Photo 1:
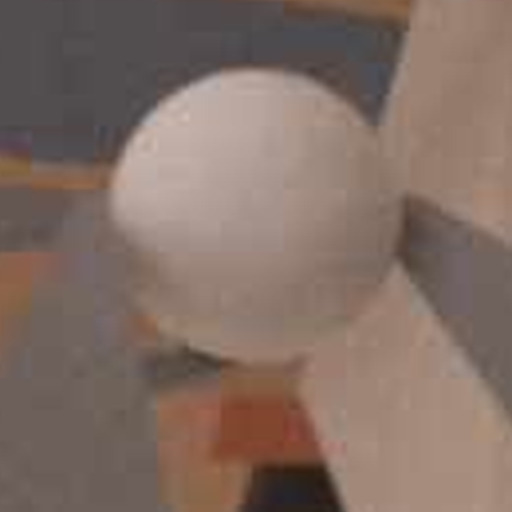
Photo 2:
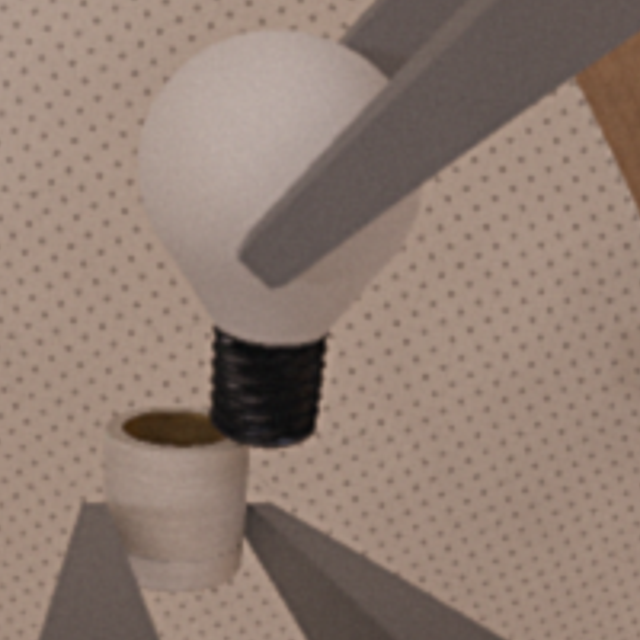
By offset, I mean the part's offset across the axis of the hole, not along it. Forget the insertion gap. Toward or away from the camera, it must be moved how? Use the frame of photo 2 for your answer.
Away from the camera
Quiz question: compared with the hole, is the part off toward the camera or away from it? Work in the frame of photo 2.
Toward it
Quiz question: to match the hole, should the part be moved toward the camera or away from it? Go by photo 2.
Away from it
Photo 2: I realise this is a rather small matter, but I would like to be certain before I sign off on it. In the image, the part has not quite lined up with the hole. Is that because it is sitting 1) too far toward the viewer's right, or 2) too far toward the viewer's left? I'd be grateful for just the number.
1
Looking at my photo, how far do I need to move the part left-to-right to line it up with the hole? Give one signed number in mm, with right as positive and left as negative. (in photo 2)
-13.3 mm
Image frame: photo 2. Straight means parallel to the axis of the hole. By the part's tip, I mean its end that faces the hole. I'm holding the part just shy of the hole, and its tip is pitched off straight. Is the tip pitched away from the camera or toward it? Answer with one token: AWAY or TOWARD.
AWAY
